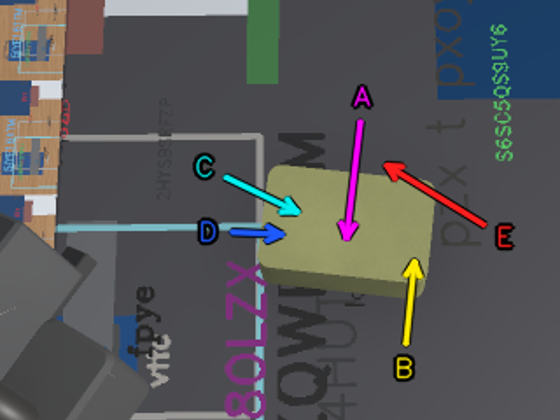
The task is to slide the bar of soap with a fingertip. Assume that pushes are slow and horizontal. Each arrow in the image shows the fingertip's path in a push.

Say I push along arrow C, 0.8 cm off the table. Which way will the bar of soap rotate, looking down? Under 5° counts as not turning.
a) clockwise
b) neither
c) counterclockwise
b

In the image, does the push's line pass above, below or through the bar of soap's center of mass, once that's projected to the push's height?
Through it

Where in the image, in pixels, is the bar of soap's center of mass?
(347, 232)

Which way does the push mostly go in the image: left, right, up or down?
right

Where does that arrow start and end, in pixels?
From (226, 177) to (296, 211)
